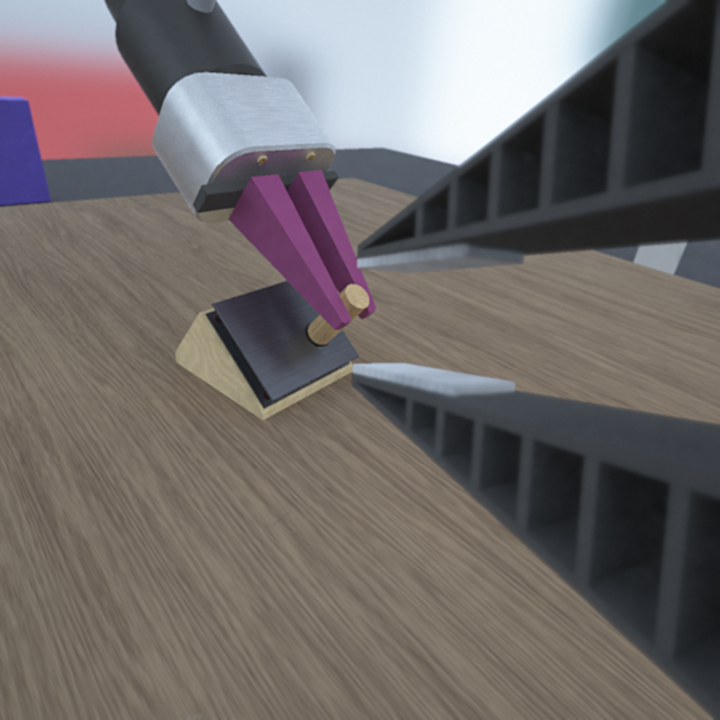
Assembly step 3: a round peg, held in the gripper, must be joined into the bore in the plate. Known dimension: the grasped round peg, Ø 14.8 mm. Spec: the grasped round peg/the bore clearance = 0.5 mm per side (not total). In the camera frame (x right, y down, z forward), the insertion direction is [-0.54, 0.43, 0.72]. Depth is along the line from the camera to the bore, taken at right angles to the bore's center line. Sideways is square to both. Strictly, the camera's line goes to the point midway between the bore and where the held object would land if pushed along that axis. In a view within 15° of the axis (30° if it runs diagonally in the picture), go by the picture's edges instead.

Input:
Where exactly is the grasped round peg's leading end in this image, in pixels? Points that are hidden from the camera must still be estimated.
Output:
[319, 333]
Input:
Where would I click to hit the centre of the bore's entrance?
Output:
[317, 335]
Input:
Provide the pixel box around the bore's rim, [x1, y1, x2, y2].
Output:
[305, 323, 329, 346]
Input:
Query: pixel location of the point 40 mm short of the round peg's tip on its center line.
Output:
[355, 297]
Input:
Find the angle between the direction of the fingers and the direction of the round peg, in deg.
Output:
90°
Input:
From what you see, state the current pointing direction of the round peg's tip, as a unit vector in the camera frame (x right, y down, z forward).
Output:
[-0.54, 0.43, 0.72]
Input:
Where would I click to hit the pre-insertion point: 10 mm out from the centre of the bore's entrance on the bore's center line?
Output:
[326, 326]
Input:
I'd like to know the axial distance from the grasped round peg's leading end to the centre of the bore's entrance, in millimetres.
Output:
1.9 mm
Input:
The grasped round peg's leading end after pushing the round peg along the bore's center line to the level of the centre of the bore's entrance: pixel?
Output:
[317, 335]
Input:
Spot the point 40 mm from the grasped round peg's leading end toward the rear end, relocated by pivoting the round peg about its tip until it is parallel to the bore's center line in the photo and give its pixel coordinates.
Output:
[355, 297]
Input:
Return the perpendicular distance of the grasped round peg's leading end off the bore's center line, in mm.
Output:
0.0 mm
